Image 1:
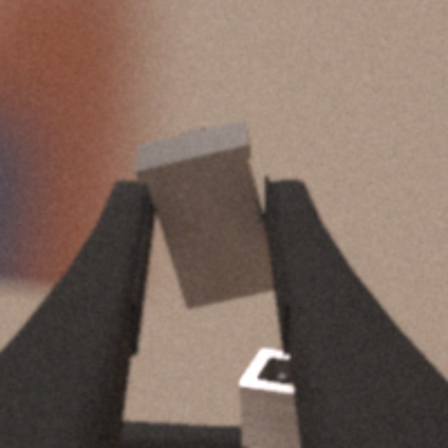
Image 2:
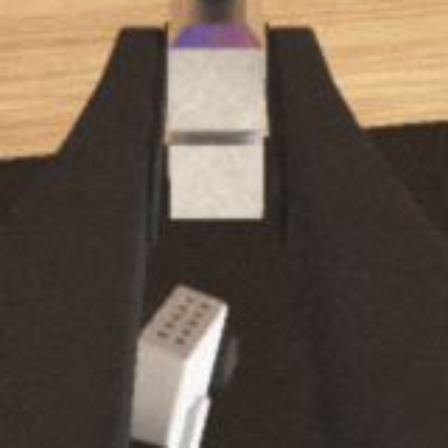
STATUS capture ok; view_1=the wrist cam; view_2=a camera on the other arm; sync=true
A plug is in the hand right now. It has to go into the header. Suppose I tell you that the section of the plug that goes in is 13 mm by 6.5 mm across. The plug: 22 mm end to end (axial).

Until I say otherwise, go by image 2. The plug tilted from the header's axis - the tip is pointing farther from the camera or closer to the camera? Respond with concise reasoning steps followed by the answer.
Tip at (184, 320)
10 mm back along its center line: (167, 390)
If it were straight, that would be at (185, 383)
The difference has a component of 8.7 px closer to the camera
At about 6.33 px/mm, that's 8.7 / 6.33 = 1.4 mm
Its back end leans asin(1.4 / 10) = 8° that way, so its tip points farther from the camera
Final answer: farther

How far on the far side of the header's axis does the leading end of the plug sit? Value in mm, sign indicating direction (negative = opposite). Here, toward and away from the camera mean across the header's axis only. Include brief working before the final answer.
Image 2: tip at (184, 320), header at (216, 172)
Image 1: tip at (232, 287), header at (307, 374)
Let g be the gap along the axis, d the offset away from image 2's camera, and s the offset to the right in image 2
s ≈ -3.9 mm
In image 2 it looks 16.8 mm out along the axis: 0.79 g - 0.61 d - 0.01 s = 16.8
In image 1 it looks -9.8 mm across the axis (right is positive): 0.95 d + 0.3 s = -9.8
Solving: g = 14.2 mm, d = -9.1 mm
Final answer: -9.1

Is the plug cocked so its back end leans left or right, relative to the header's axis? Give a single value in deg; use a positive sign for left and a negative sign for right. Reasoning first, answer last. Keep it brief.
Tip at (184, 320)
10 mm back along its center line: (167, 390)
If it were straight, that would be at (185, 383)
The difference has a component of 17.3 px left
At about 8.53 px/mm, that's 17.3 / 8.53 = 2.0 mm
Its back end leans asin(2.0 / 10) = 12° that way, so its tip points right
Final answer: +12

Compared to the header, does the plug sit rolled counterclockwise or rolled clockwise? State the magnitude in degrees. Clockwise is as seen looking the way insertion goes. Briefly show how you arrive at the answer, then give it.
Across its tip, its midline runs from (158, 309) to (210, 330)
Matched to the header, that would run from (156, 315) to (211, 324)
So it's rolled about 21° counterclockwise
Final answer: counterclockwise, 21°

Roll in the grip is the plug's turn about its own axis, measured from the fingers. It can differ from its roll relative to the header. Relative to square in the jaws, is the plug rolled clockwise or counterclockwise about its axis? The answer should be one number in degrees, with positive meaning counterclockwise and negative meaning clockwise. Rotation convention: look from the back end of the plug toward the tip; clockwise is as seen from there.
+1

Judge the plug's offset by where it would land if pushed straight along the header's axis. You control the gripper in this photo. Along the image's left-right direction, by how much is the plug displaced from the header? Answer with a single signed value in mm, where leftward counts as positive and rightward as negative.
+3.9 mm

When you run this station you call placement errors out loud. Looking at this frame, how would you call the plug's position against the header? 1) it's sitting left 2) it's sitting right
1

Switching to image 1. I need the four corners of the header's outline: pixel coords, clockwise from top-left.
(268, 355), (360, 369), (348, 395), (253, 380)

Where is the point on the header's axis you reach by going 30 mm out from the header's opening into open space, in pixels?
(303, 173)

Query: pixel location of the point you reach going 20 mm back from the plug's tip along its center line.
(195, 161)

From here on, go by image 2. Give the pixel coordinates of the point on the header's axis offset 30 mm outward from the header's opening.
(216, 363)

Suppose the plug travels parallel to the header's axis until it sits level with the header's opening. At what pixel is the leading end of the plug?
(182, 224)

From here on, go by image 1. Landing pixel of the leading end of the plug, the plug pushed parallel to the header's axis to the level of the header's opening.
(236, 378)

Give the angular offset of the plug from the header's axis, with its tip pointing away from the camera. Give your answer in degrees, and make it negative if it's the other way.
+9
